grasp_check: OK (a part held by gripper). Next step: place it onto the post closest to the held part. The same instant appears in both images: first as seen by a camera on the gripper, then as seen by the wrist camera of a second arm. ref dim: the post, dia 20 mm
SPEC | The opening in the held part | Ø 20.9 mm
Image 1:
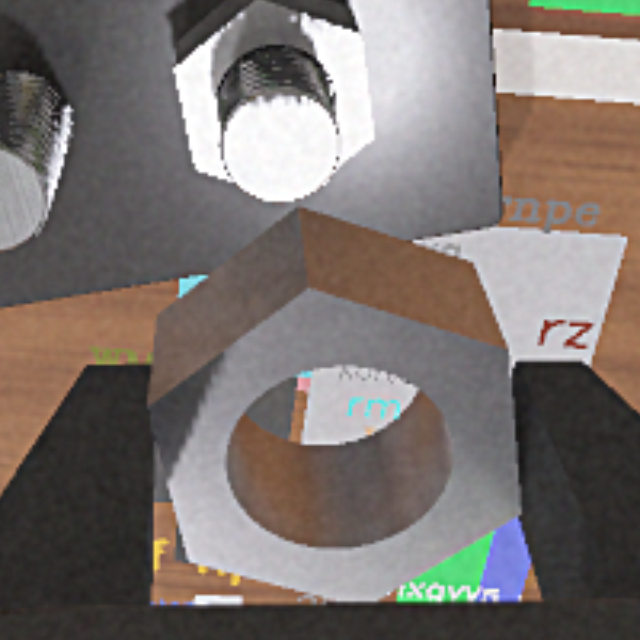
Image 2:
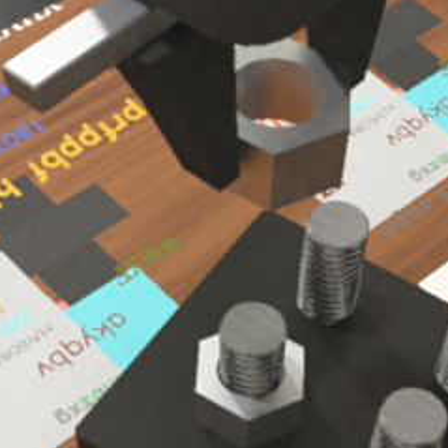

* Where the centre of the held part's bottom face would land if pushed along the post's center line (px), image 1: (292, 128)
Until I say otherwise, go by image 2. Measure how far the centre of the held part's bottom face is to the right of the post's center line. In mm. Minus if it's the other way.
+1.4
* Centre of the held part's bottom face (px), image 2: (271, 151)
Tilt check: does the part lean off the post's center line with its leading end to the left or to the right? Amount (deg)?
0.0°
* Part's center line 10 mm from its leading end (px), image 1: (333, 419)
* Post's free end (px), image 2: (253, 327)
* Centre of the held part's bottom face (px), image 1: (325, 364)
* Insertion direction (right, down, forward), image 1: [0.02, -0.52, 0.85]
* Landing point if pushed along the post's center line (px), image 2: (257, 337)
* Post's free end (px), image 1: (280, 148)
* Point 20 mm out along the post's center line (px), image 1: (286, 199)
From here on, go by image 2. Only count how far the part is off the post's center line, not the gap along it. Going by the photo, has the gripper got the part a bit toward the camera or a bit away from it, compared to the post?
A bit toward the camera, 3.4 mm.
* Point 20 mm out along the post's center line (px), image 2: (256, 281)
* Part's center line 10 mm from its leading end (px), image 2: (274, 117)
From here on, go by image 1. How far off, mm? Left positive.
-2.2 mm
